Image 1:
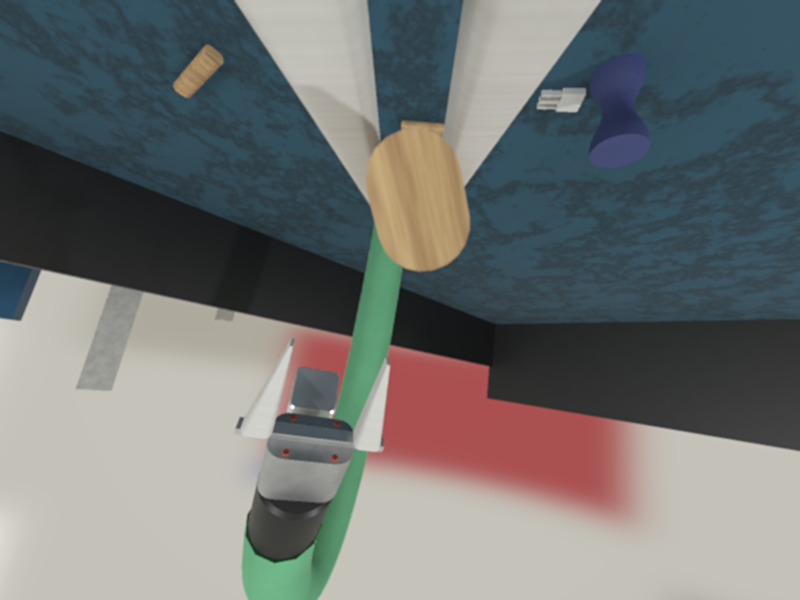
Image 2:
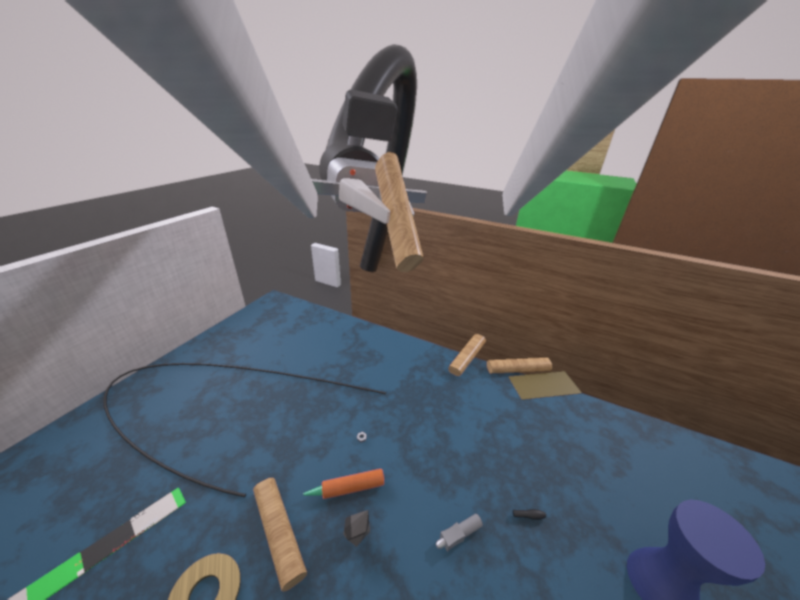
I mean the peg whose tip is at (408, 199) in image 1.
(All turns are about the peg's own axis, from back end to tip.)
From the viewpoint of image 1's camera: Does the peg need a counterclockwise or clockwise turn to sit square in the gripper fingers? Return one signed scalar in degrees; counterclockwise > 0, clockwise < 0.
-13.5

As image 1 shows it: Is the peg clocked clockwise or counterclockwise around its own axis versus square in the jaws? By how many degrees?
13.5° counterclockwise

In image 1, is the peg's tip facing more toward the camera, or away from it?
away
